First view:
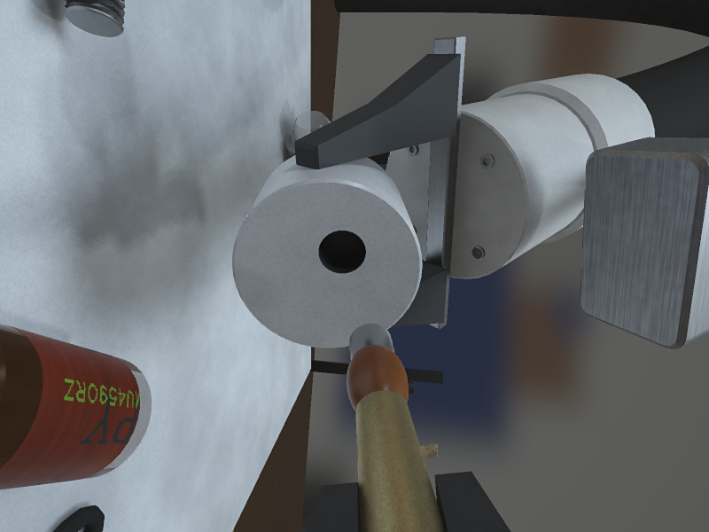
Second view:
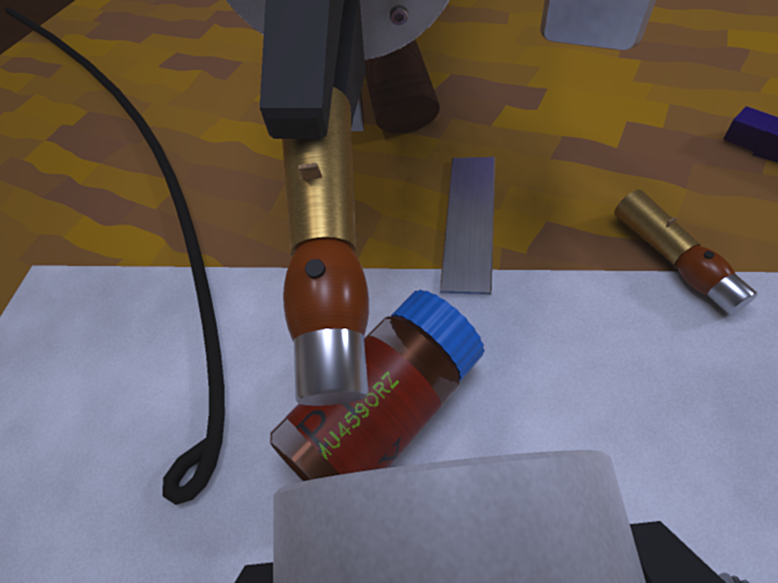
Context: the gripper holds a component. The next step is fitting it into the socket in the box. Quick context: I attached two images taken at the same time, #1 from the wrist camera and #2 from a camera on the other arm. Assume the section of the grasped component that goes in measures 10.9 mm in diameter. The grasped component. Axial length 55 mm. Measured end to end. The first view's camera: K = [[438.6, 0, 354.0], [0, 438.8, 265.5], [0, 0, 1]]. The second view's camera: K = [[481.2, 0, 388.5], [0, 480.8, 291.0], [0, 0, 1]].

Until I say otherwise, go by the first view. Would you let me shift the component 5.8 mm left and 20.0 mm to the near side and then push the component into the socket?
Not yet. Tilt the component's back end 2° left, pivoting on its leading end. Then make that move, and push it straight in.
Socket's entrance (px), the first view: (342, 252)
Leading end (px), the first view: (370, 340)
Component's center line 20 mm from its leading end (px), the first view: (379, 395)
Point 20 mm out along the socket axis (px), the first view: (342, 290)
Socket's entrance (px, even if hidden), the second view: (476, 467)
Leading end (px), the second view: (332, 399)
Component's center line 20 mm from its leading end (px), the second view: (325, 276)
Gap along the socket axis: 11.5 mm
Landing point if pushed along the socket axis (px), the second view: (336, 481)
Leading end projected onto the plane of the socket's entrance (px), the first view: (367, 315)
